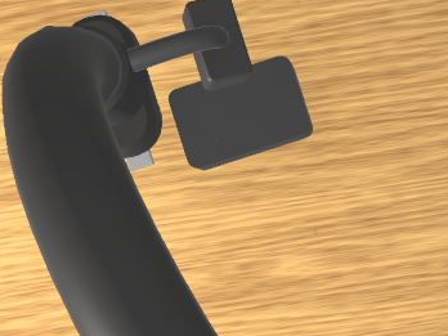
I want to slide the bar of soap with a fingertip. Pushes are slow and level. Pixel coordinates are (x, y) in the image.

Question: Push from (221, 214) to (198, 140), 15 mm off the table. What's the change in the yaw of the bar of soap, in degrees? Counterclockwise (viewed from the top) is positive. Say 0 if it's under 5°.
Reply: -25
